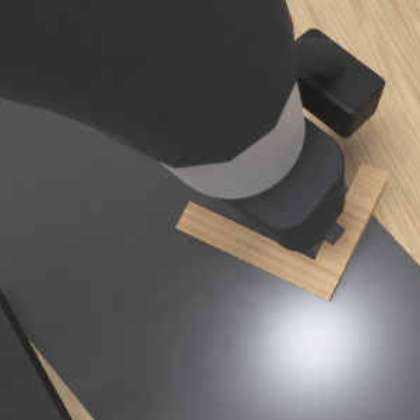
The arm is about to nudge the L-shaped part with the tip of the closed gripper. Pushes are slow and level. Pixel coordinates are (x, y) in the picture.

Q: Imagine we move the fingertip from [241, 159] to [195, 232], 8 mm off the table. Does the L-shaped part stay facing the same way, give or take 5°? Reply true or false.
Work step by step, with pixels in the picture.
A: In the picture, it goes mostly down.
The center of mass is at [297, 240].
The push's line passes left of the center of mass.
Pushing down, left of the center of mass, turns it counterclockwise.
Answer: false
